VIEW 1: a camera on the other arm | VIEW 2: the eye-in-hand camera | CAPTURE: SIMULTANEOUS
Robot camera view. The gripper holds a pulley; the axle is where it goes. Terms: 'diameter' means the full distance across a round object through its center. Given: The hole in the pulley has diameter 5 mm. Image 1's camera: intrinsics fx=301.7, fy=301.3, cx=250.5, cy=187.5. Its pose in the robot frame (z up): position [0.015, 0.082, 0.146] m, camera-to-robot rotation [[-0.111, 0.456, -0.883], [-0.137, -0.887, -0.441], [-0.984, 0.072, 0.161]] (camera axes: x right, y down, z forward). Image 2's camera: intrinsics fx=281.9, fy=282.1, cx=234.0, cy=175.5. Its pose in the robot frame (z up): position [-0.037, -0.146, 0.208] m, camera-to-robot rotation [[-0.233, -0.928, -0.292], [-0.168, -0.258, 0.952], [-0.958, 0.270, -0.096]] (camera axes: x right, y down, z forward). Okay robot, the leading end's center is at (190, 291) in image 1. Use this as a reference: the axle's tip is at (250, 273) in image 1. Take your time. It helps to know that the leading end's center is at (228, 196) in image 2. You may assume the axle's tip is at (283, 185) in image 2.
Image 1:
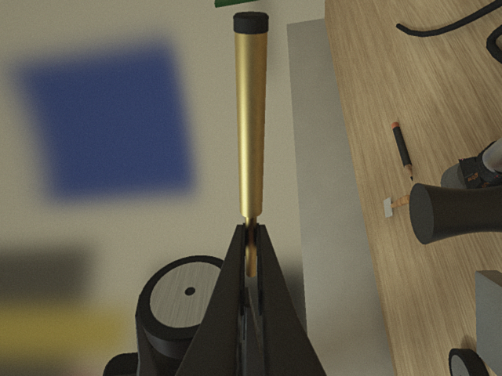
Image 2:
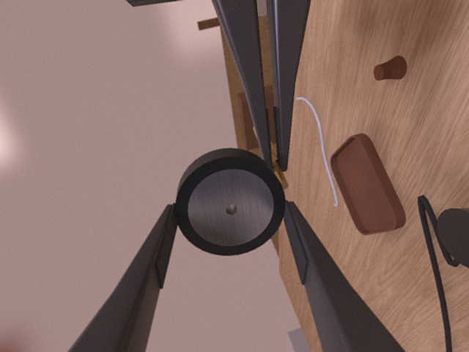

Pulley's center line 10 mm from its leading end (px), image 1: (193, 304)
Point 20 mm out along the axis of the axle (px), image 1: (250, 298)
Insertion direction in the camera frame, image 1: [0.00, -0.80, -0.60]
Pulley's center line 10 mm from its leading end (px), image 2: (230, 205)
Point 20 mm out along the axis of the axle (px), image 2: (293, 206)
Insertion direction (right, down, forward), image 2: [-0.05, -0.45, 0.89]
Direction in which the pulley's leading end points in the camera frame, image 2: [-0.12, -0.36, 0.92]
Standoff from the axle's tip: 9.1 mm
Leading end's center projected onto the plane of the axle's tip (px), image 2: (227, 187)
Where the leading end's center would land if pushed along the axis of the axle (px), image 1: (187, 279)
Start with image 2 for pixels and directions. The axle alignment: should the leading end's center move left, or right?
Right
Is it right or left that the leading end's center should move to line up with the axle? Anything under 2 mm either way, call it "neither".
Right
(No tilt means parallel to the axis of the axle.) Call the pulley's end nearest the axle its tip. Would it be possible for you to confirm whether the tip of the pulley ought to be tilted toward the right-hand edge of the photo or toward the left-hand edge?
It ought to be tilted toward the right-hand edge.
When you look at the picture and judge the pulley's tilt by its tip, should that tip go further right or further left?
The tip should go further right.
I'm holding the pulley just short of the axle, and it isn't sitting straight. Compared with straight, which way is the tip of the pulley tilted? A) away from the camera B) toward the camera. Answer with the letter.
A
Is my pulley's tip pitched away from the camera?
Yes.
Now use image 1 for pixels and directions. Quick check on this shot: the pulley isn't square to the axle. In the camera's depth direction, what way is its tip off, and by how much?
Away from the camera, 5°
